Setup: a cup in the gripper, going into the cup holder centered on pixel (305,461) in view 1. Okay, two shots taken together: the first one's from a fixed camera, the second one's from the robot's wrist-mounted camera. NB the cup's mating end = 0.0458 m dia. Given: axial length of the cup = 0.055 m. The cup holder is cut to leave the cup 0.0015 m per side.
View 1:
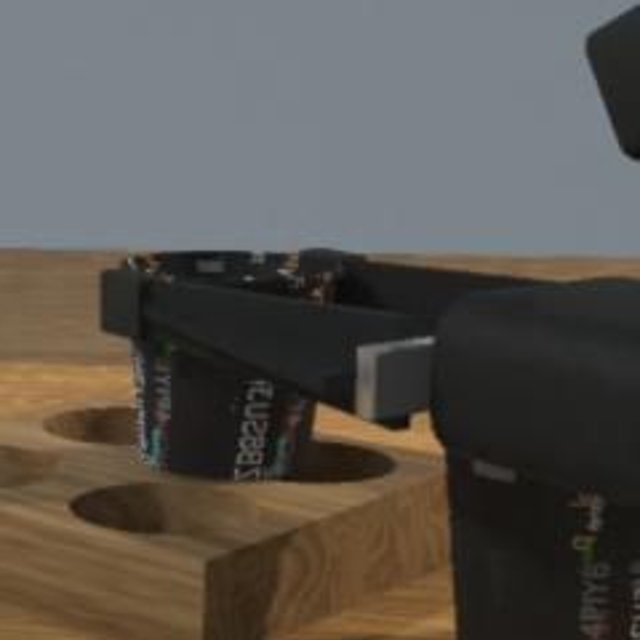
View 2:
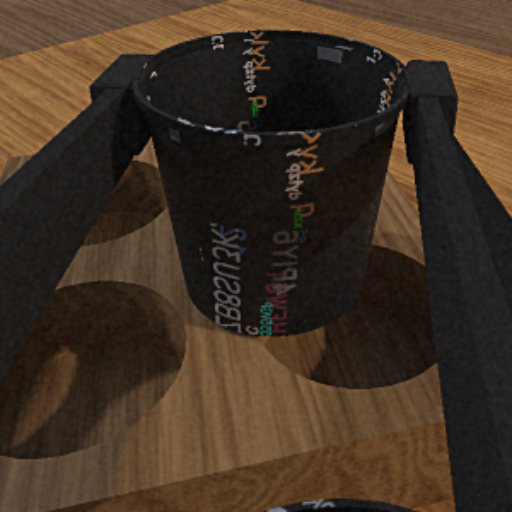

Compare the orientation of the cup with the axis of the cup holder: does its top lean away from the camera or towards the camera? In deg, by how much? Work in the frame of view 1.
Away, 1°

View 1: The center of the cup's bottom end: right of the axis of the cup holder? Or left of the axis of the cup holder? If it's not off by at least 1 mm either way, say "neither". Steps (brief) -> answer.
Lower end at [223, 459], cup holder at [305, 461]
Gap along the axis ≈ 0.8 mm
Pushed straight in, it lands at [223, 462]
Its miss has a component of 82.4 px left
Scale that way ≈ 3.69 px/mm
Offset = 82.4 / 3.69 = 22.3 mm
Answer: Left

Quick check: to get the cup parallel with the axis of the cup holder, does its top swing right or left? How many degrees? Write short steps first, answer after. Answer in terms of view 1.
Lower end at [223, 459]
50 mm back along its center line: [230, 281]
If it were straight, that would be at [227, 282]
The difference has a component of 2.5 px right
At about 3.74 px/mm, that's 2.5 / 3.74 = 0.7 mm
Its top leans asin(0.7 / 50) = 1° that way, so its lower end points left
Answer: Left, 1°
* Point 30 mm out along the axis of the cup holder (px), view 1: [309, 355]
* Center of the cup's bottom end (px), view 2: [275, 270]
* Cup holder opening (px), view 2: [353, 305]
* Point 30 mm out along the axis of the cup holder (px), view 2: [356, 201]
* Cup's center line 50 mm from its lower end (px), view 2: [274, 92]
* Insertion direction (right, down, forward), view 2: [0.01, 0.88, 0.47]
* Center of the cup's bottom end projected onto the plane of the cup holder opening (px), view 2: [275, 272]

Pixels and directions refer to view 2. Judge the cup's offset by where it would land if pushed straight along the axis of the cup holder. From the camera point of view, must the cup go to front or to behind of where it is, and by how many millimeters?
To front, 11.8 mm

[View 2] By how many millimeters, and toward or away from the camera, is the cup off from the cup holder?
11.8 mm away from the camera.
